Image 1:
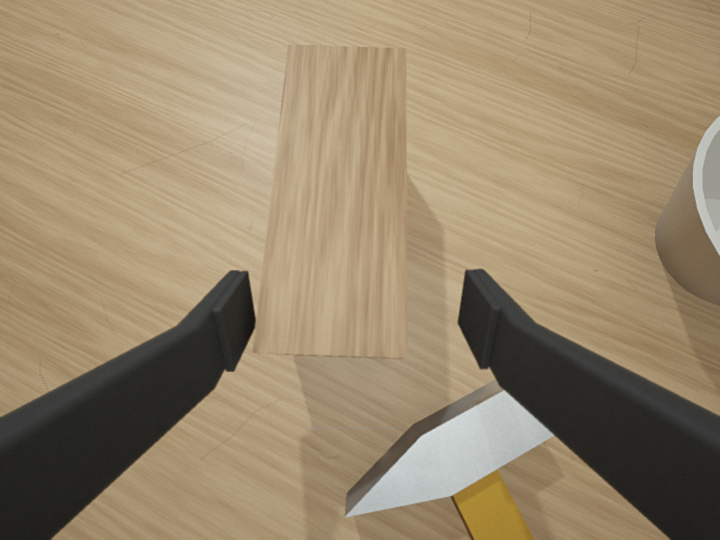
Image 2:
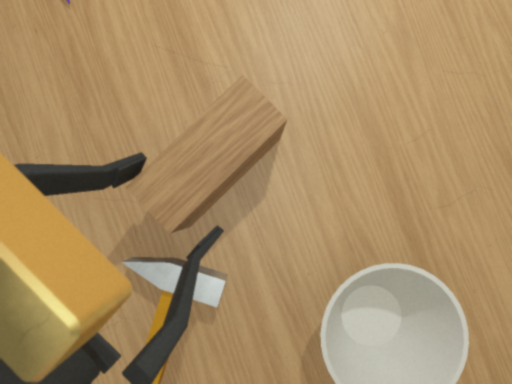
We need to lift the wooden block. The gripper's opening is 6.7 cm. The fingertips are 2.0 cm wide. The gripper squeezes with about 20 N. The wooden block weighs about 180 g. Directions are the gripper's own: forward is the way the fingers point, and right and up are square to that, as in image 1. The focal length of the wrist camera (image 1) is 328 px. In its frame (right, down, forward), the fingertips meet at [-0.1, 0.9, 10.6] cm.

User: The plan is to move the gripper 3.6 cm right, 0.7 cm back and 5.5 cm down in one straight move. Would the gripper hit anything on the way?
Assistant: Yes

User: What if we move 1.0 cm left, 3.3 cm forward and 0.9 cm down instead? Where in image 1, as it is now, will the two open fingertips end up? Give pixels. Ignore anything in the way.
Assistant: [255, 277] and [412, 276]

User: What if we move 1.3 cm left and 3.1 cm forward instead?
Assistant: [241, 260] and [406, 259]

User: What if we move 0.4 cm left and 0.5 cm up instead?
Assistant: [238, 284] and [450, 282]

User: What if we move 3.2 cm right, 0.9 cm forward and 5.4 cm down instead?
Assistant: [354, 399] and [513, 397]
